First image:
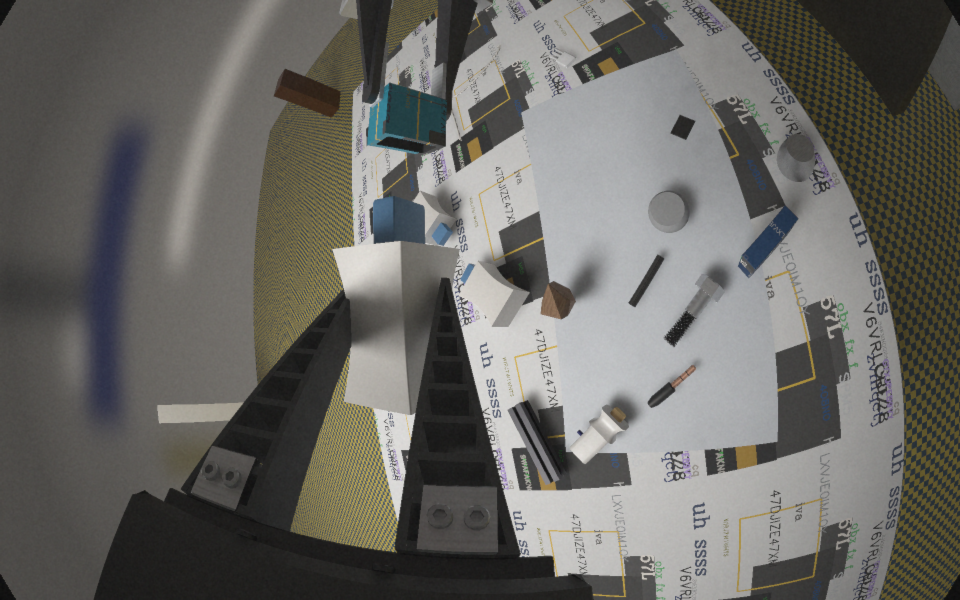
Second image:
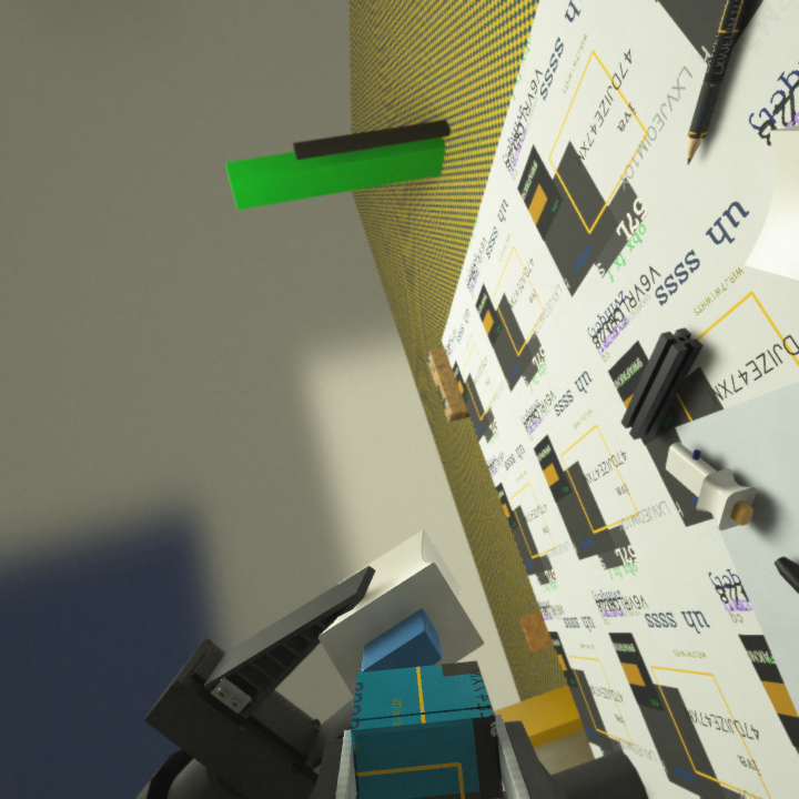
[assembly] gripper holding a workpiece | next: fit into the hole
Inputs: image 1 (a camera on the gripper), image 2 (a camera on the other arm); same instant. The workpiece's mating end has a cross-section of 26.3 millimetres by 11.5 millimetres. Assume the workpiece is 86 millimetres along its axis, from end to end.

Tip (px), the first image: (400, 202)
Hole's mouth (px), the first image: (406, 145)
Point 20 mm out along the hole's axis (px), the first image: (405, 184)
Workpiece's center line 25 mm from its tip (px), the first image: (400, 257)
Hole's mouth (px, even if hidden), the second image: (420, 700)
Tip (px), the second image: (402, 665)
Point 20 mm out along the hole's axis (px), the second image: (417, 665)
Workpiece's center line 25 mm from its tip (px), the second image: (400, 636)
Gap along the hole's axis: 0.030 m
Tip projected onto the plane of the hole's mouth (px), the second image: (404, 718)
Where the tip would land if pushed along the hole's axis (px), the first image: (402, 140)

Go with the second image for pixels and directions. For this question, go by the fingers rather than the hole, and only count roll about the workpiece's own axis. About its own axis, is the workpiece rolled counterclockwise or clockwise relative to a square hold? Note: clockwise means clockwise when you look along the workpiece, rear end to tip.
Counterclockwise

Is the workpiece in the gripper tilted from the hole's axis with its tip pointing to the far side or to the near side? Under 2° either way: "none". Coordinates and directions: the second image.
Near side

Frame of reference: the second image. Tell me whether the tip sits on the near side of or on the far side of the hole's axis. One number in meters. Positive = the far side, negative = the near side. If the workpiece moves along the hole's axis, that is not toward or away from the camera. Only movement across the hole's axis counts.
0.005

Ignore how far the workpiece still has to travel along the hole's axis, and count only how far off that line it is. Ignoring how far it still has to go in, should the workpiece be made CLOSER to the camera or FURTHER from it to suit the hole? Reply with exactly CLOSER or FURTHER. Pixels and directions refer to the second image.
CLOSER

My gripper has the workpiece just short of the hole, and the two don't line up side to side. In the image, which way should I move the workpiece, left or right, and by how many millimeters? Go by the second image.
Right, 5 mm

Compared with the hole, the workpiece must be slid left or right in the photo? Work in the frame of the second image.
Right

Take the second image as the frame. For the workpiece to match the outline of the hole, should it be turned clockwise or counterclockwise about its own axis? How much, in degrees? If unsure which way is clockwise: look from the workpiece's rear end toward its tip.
26° counterclockwise
